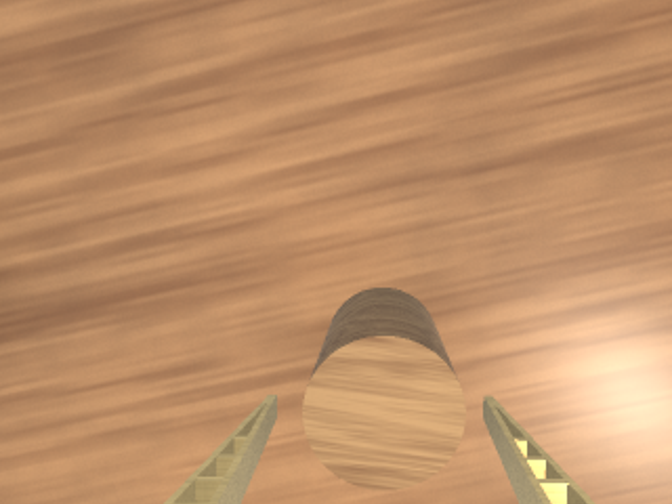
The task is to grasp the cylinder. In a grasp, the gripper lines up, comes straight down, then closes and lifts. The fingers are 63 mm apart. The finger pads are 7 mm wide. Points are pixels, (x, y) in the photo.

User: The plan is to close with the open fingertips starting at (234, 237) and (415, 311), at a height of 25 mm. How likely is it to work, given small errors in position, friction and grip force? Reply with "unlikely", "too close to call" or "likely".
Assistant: unlikely
